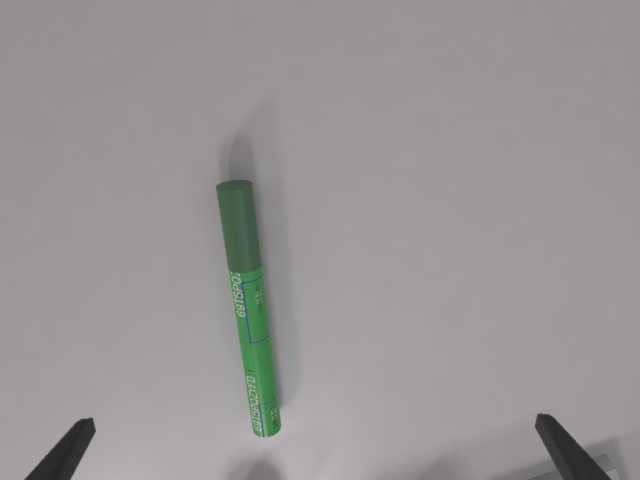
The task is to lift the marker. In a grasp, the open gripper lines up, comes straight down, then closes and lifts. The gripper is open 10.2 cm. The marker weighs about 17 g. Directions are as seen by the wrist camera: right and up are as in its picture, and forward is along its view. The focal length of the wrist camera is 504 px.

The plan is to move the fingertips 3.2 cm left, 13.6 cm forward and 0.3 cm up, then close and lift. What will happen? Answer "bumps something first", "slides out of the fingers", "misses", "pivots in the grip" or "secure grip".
secure grip

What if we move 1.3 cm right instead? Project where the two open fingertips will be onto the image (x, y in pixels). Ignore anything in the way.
[153, 424] and [593, 419]

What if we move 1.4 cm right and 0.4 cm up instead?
[154, 405] and [594, 400]
